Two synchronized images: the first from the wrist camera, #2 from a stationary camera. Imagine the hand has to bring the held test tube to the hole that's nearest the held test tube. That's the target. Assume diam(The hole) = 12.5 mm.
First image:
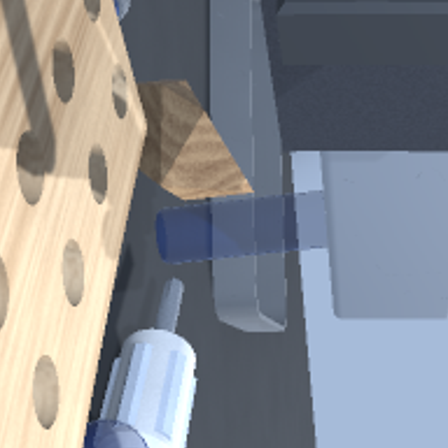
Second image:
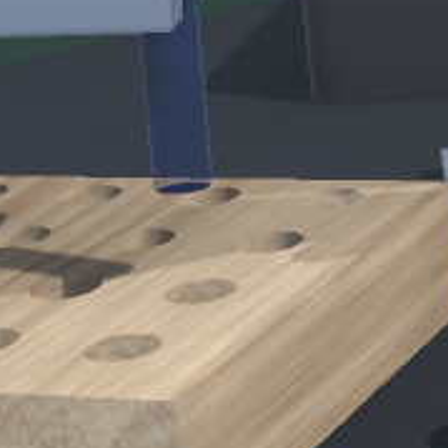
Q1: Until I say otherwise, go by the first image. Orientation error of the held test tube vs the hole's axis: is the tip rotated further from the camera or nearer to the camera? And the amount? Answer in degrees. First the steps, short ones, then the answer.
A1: If it were straight, the held test tube would be seen about 76° from end-on
It's seen about 78° from end-on
Its rear end leans 78 - 76 = 2° further from the camera, so its tip points nearer to the camera
So: nearer, 2°
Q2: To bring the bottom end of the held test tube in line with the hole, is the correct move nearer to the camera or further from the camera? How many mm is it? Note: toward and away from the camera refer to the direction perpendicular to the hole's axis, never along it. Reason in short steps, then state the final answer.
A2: The first image: tip at x=161, y=236, hole at x=73, y=272
The second image: tip at x=183, y=188, hole at x=200, y=291
Let g be the gap along the axis, d the offset away from the first image's camera, and s the offset downward in the first image
s ≈ -5.6 mm
In the first image it looks 16.0 mm out along the axis: 0.95 g + 0.33 d + 0.01 s = 16.0
In the second image it looks -0.9 mm across the axis (right is positive): 0.98 d + 0.22 s = -0.9
Solving: g = 16.8 mm, d = 0.3 mm
So: nearer, 0.3 mm
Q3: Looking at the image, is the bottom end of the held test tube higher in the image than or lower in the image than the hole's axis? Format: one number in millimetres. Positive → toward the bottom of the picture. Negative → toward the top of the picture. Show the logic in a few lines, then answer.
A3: Tip at x=161, y=236, hole at x=73, y=272
Gap along the axis ≈ 16.8 mm
Pushed straight in, it lands at x=72, y=241
Its miss has a component of 30.7 px toward the top of the picture
Scale that way ≈ 5.46 px/mm
Offset = 30.7 / 5.46 = 5.6 mm
So: -5.6
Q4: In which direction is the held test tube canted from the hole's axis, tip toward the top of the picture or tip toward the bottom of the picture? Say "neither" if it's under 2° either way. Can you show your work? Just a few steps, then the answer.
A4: Tip at x=161, y=236
20 mm back along its center line: x=271, y=224
If it were straight, that would be at x=271, y=230
The difference has a component of 6.5 px toward the top of the picture
At about 5.65 px/mm, that's 6.5 / 5.65 = 1.2 mm
Its rear end leans asin(1.2 / 20) = 3° that way, so its tip points toward the bottom of the picture
So: down
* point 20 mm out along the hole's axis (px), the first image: x=179, y=267
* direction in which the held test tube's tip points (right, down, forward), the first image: [-0.99, 0.10, 0.04]
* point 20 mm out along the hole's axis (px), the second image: x=187, y=178
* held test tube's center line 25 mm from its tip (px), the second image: x=170, y=44
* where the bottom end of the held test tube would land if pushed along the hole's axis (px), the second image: x=194, y=282
